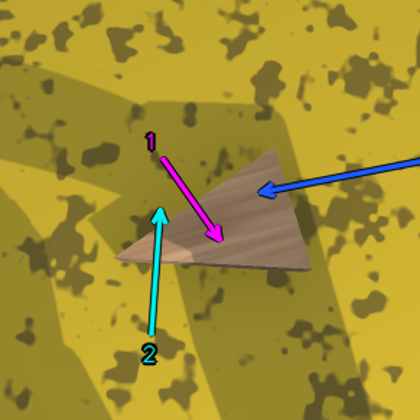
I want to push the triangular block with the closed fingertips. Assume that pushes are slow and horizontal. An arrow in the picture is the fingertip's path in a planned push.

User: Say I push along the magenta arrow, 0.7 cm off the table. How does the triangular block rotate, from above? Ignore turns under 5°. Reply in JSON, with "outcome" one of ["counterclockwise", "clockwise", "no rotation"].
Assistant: {"outcome": "counterclockwise"}
